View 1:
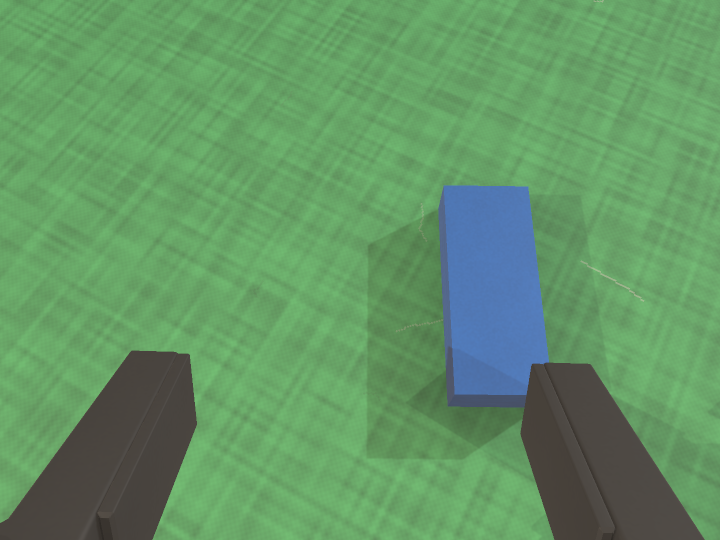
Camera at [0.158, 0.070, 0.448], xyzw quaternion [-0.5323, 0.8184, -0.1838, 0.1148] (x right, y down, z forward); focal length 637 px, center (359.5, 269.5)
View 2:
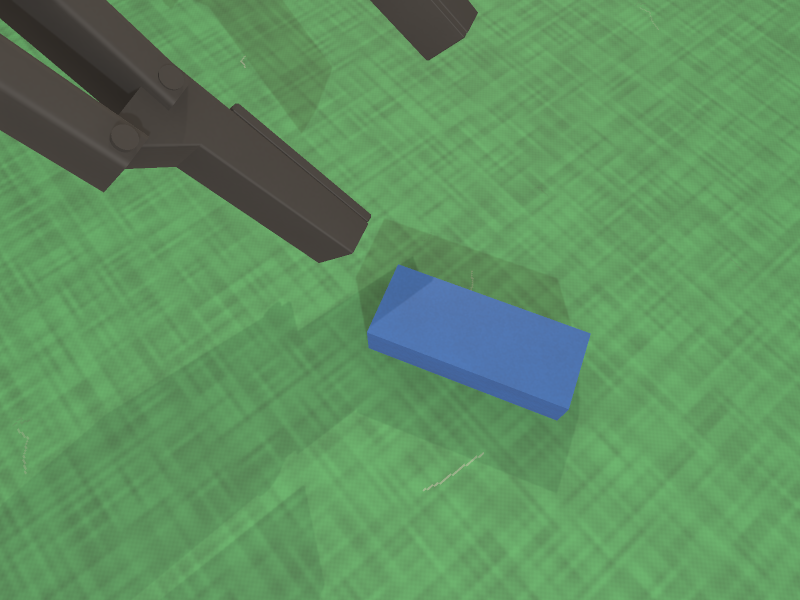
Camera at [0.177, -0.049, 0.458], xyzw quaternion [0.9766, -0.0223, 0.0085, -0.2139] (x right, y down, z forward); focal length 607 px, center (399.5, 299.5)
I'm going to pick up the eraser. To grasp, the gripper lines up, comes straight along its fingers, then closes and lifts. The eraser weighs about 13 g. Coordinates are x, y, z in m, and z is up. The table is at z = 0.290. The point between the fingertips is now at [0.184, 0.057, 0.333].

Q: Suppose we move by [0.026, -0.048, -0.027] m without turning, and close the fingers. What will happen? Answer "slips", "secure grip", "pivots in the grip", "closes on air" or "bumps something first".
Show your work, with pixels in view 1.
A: Open fingertips: [370, 246] and [613, 253]
Their height above the table: 0.016 m
Way in: clear.
The fingers overlap it by 0.004 m from their tips.
Width at the pads: 0.022 m
Once gripped, the pads press on it head-on.
Weight: about 13 g
Center of mass: [489, 292]
The pads can hold that.
Answer: secure grip
